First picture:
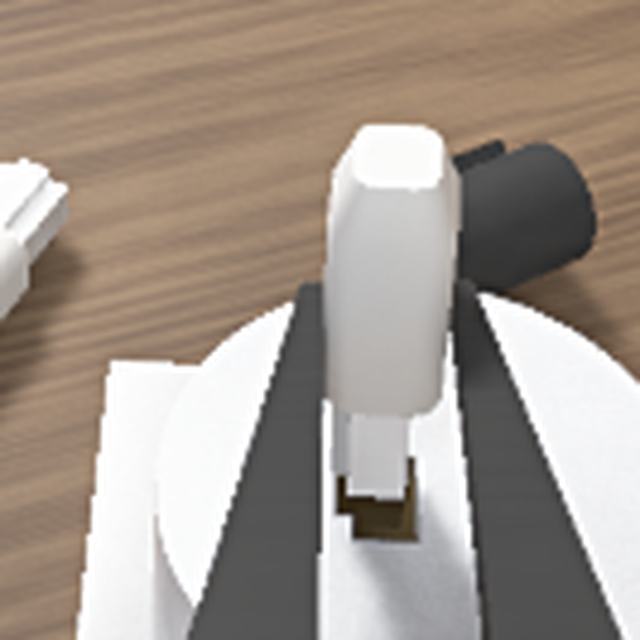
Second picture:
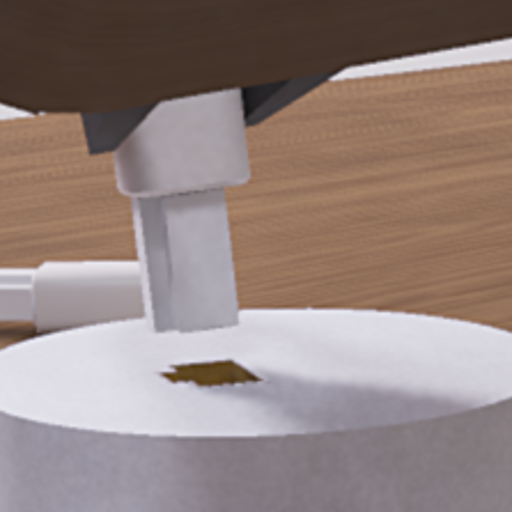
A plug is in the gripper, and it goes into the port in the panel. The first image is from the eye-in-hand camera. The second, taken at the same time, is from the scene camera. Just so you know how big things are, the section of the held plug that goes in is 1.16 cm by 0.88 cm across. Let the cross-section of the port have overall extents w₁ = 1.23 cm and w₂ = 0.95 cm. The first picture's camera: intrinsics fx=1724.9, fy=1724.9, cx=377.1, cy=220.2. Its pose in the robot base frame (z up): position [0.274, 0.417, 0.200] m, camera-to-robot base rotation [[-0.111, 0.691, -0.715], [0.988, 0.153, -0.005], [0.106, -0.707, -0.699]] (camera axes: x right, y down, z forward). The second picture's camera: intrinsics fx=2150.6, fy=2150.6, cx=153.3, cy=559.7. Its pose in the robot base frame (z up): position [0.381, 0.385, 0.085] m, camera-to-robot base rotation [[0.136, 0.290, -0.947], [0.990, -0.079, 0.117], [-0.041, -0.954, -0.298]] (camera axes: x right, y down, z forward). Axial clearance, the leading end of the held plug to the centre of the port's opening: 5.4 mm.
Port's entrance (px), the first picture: (385, 496)
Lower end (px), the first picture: (378, 460)
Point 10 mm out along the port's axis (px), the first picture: (394, 444)
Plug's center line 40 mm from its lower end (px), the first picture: (395, 194)
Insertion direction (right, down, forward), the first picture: [-0.11, 0.71, 0.70]
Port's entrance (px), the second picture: (216, 373)
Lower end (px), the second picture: (199, 324)
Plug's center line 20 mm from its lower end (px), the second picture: (177, 141)
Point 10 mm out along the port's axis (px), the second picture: (213, 284)
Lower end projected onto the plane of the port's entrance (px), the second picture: (201, 372)
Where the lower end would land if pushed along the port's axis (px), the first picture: (373, 488)

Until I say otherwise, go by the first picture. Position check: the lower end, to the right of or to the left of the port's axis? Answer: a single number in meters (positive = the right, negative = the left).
-0.0015

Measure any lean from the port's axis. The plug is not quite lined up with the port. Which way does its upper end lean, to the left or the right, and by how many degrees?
To the left, 4°

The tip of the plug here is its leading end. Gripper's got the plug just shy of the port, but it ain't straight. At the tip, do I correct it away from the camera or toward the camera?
Away

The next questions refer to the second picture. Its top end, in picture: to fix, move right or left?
right
